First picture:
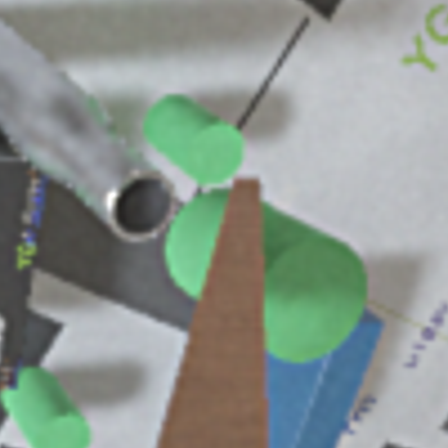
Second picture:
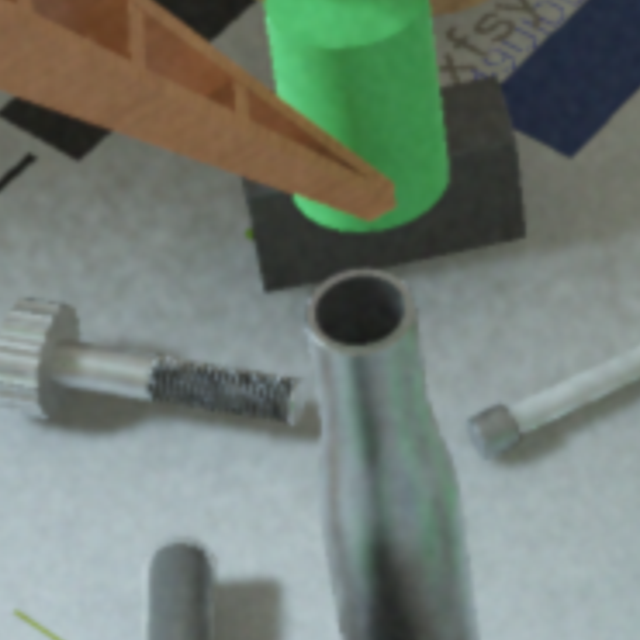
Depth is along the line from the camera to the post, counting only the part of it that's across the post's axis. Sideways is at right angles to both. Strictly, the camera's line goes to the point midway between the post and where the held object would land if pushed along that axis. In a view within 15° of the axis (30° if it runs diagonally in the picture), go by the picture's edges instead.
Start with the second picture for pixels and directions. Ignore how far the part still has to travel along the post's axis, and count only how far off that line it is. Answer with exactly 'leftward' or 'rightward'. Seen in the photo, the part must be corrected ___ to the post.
leftward

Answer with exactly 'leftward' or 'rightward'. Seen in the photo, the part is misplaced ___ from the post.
rightward

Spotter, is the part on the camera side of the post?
No

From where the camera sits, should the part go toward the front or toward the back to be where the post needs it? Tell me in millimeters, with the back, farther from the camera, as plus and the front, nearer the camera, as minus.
-2 mm

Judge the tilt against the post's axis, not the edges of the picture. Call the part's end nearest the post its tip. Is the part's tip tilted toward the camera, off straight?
Yes.

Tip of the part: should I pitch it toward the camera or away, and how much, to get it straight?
Away, 8°
